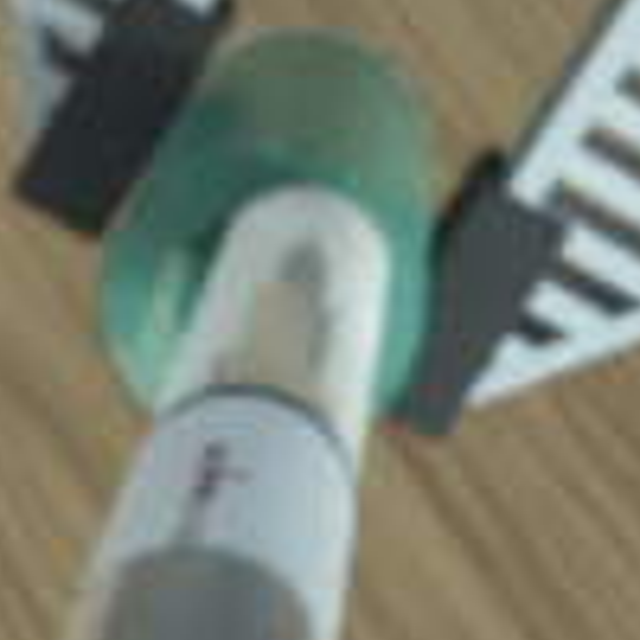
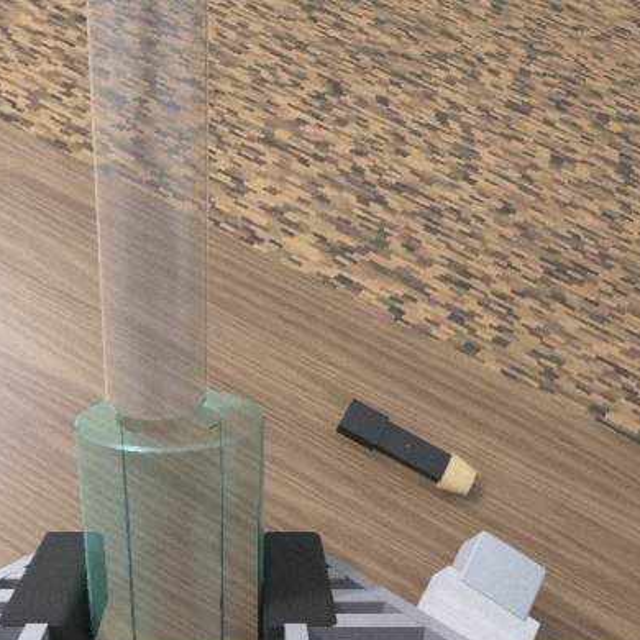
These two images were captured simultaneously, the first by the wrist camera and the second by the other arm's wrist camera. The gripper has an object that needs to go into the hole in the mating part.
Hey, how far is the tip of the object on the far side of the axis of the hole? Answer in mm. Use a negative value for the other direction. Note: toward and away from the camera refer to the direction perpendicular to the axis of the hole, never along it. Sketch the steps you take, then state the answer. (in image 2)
Image 2: tip at (157, 403), hole at (171, 414)
Image 1: tip at (304, 265), hole at (258, 307)
Let g be the gap along the axis, d the offset away from image 2's camera, and s the offset to the right in image 2
s ≈ -1.6 mm
In image 2 it looks 1.3 mm out along the axis: 0.95 g + 0.32 d = 1.3
In image 1 it looks -3.7 mm out along the axis: 0.31 g + 0.94 d - 0.13 s = -3.7
Solving: g = 3.1 mm, d = -5.2 mm
=> -5.2
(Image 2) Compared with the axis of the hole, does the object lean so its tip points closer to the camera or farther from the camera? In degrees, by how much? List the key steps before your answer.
If it were straight, the object would be seen about 72° from end-on
It's seen about 70° from end-on
Its rear end leans 72 - 70 = 2° closer to the camera, so its tip points farther from the camera
=> Farther, 2 degrees
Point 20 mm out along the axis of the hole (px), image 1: (233, 400)
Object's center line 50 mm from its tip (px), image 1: (238, 506)
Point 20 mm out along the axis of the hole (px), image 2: (165, 252)
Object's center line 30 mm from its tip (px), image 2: (150, 127)
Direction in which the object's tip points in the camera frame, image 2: [-0.02, 0.95, 0.32]
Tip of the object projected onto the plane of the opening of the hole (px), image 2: (158, 428)
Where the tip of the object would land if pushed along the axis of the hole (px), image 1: (307, 252)
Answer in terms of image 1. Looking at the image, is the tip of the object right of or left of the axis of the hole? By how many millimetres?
Right, 2.4 mm
